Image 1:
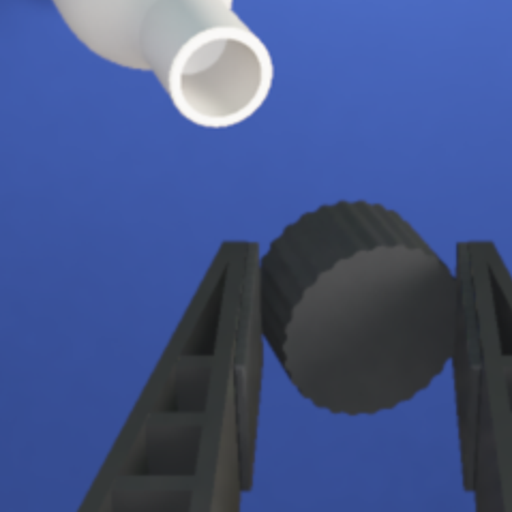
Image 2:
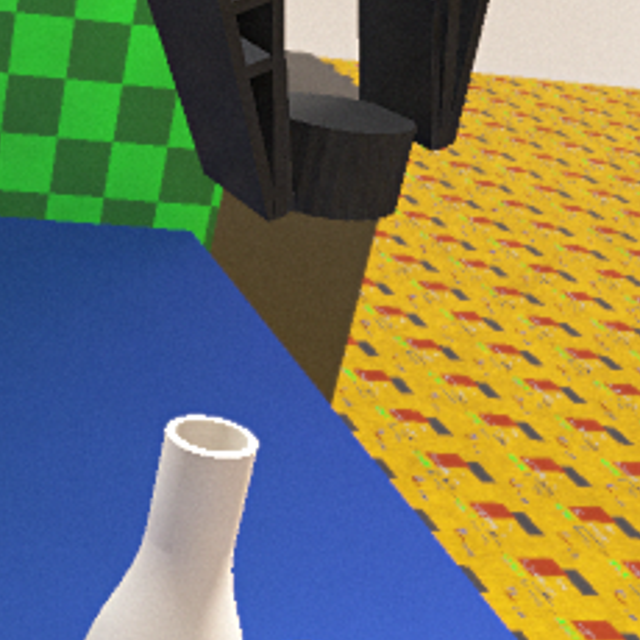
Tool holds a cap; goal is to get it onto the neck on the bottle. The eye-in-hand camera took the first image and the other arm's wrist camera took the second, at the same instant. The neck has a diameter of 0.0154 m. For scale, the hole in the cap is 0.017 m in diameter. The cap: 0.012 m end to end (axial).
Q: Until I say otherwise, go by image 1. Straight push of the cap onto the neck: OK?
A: No. Move the cap 1.9 mm to the left and 10.8 mm toward the top of the picture. Then push it straight on.
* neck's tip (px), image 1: (221, 78)
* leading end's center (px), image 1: (339, 283)
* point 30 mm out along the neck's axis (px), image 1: (286, 160)
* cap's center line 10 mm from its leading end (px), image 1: (368, 322)
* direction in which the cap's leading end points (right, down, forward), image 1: [-0.35, -0.39, 0.85]
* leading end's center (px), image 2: (319, 196)
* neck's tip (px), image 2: (212, 435)
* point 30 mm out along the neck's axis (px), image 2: (249, 262)
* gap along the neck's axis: 44.2 mm
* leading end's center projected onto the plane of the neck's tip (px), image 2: (256, 463)
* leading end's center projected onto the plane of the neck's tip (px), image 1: (236, 143)
